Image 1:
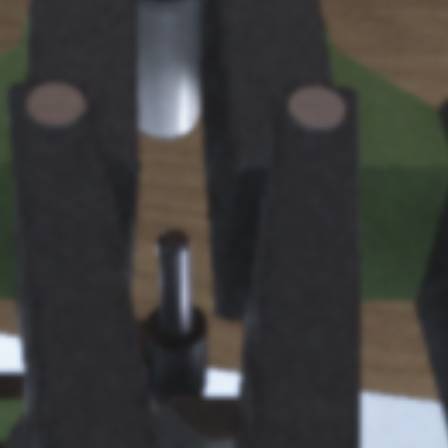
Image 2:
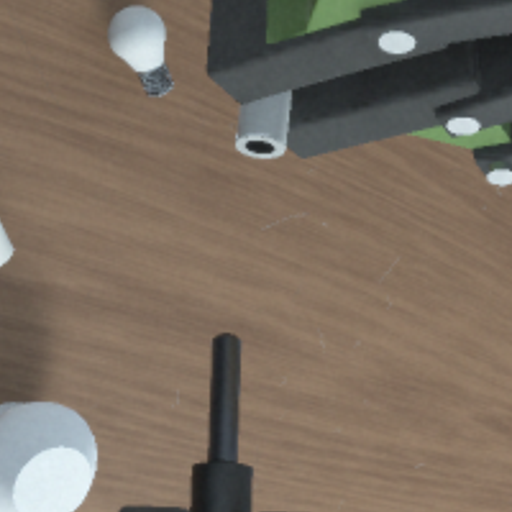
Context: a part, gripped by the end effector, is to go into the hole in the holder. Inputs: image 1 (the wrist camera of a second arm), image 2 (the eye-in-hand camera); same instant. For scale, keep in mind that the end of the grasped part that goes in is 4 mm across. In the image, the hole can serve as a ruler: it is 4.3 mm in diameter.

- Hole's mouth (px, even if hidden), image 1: (164,112)
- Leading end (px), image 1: (173,238)
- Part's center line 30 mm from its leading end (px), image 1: (178,376)
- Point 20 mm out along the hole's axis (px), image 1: (160,221)
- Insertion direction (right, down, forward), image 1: [-0.03, -0.68, -0.73]
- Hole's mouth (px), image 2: (260,147)
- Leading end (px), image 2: (226,336)
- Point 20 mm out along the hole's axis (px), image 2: (243,279)
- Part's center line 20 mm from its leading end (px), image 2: (221,482)
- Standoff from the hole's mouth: 27.4 mm
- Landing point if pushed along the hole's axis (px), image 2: (250,154)
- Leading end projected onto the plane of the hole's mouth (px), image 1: (179,92)
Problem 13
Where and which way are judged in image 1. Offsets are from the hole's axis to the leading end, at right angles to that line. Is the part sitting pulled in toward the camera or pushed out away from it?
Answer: Pushed out away from the camera, 2.7 mm.
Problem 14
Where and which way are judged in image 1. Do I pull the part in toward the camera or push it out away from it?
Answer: Pull it in toward the camera, 2.7 mm.
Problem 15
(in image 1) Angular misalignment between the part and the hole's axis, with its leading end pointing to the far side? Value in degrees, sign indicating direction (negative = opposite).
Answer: 5
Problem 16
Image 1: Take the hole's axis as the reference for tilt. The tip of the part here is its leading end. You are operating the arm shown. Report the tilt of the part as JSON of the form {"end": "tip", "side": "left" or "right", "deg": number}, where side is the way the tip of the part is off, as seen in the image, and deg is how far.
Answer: {"end": "tip", "side": "left", "deg": 3}
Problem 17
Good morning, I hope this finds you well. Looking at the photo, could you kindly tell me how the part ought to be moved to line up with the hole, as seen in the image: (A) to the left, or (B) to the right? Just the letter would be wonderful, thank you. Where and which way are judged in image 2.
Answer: B
